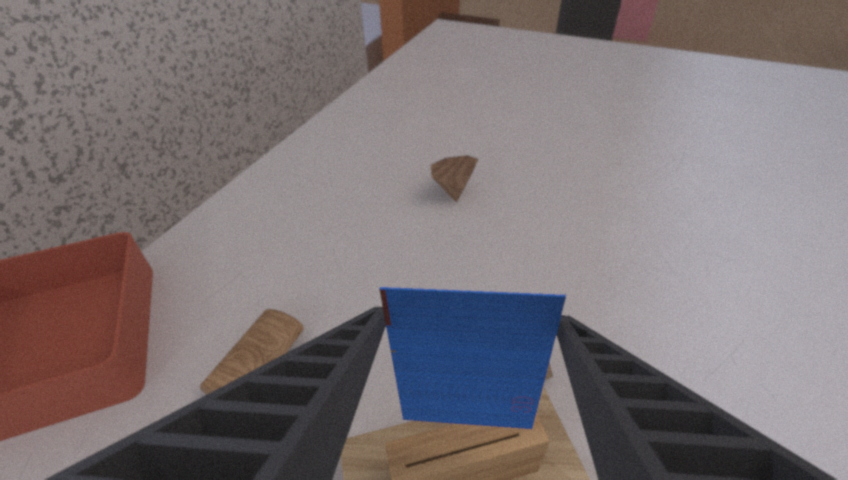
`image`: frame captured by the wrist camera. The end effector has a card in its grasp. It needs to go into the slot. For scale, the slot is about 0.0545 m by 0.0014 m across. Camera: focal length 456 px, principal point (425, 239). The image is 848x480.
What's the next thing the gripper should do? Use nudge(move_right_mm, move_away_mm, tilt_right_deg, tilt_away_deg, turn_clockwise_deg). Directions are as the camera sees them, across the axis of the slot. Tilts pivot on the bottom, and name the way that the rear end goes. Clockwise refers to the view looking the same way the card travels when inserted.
nudge(0.0, 0.1, 2, 1, -20)
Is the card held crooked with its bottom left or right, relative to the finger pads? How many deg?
0°
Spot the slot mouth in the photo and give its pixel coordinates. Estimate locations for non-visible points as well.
(463, 449)
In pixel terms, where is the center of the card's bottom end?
(466, 423)
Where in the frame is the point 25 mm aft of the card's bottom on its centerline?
(467, 394)
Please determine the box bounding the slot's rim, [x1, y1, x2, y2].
[407, 433, 517, 466]
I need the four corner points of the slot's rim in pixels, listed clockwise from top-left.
(407, 463), (516, 433), (517, 436), (408, 466)
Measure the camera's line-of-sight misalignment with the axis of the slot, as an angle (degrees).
23
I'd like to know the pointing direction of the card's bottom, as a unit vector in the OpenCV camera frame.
[0.05, 0.72, 0.69]
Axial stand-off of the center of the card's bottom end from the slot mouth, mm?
26.0 mm
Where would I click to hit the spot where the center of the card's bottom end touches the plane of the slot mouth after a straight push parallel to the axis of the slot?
(464, 449)
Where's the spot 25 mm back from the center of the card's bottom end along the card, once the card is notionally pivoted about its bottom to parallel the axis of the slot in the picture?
(469, 393)
